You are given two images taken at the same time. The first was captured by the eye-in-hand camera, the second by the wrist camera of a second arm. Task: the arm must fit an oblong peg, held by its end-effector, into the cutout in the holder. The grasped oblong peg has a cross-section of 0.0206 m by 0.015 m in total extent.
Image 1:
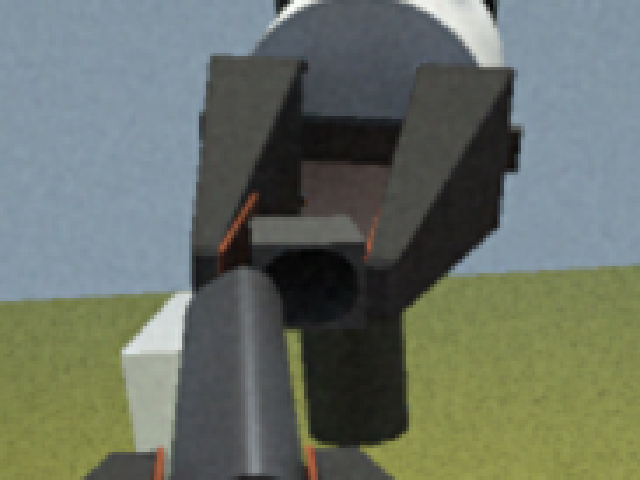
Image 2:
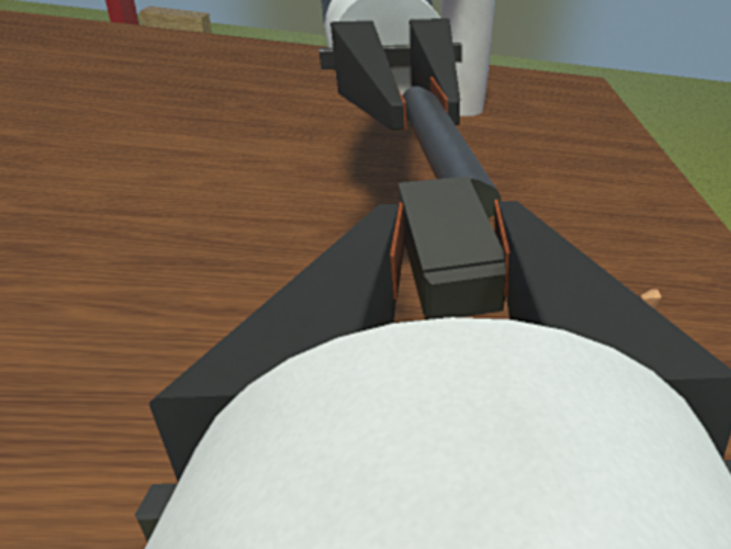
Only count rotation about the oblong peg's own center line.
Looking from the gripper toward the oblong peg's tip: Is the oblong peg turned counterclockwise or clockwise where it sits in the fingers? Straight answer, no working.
counterclockwise

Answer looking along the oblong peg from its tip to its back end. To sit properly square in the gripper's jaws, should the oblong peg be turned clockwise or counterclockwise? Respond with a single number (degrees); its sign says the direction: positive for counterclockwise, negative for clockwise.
+31

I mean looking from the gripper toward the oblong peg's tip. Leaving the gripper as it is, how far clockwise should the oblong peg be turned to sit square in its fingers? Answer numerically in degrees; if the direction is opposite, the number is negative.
+31

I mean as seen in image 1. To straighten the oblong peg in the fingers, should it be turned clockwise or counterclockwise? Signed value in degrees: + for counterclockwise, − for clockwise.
-31
